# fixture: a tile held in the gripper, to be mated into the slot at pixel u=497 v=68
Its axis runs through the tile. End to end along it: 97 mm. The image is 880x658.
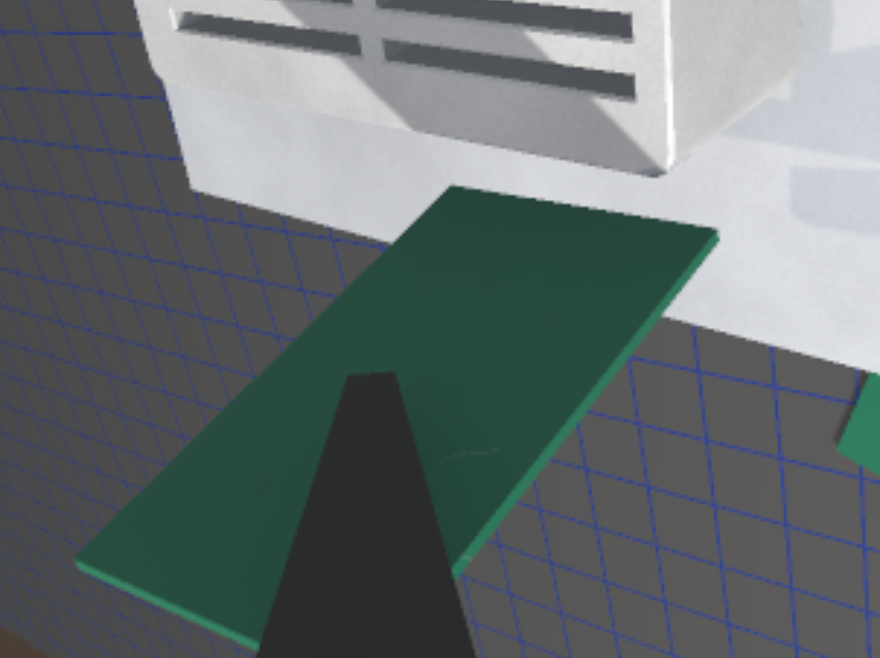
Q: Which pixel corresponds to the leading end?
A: (577,210)
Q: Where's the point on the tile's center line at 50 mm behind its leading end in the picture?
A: (409,396)
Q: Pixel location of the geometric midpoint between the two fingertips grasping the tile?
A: (379,446)
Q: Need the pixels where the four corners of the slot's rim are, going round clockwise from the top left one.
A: (379,40), (631,76), (633,99), (383,61)
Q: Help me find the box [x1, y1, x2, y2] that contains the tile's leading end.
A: [451, 184, 719, 240]
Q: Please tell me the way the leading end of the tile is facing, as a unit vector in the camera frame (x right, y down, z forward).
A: [0.56, -0.64, 0.53]
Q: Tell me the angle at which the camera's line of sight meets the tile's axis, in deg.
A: 46°
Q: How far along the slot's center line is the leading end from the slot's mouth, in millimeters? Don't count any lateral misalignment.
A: 2.3 mm
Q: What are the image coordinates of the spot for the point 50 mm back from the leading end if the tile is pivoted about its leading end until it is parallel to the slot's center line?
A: (380,353)
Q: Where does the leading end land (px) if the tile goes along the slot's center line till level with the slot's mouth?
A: (585,205)
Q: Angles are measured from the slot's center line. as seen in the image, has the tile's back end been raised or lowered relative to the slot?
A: it's been lowered.
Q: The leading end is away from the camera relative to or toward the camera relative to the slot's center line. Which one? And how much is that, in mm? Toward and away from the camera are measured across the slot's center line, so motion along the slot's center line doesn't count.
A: Toward, 0.7 mm
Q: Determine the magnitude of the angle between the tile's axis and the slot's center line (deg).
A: 9°
